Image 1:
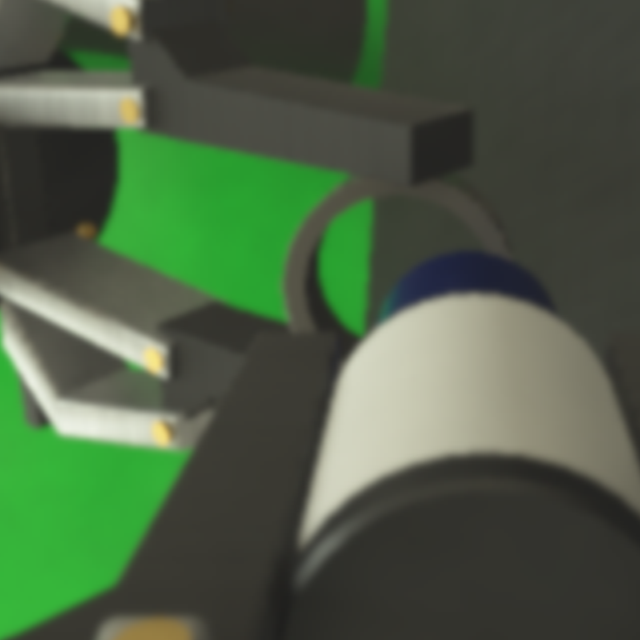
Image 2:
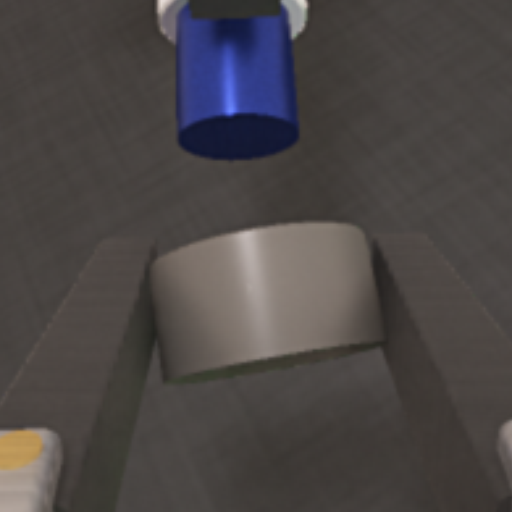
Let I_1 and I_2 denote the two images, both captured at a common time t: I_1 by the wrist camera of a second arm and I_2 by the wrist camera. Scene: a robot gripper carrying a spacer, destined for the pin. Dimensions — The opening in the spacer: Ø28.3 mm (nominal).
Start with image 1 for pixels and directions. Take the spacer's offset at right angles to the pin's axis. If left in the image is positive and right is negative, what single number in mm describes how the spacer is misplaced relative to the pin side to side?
+9.8 mm
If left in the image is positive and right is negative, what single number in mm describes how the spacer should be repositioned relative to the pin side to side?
-9.8 mm
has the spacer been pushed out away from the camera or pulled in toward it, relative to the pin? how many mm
pushed out away from the camera, 2.5 mm
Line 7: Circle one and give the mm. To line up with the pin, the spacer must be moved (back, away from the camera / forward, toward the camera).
Forward, toward the camera, 2.5 mm
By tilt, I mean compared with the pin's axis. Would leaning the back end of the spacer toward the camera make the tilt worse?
No
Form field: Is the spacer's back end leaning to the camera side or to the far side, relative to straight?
The back end leans 7° to the far side.
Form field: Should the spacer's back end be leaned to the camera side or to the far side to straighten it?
The back end should be leaned 7° to the camera side.
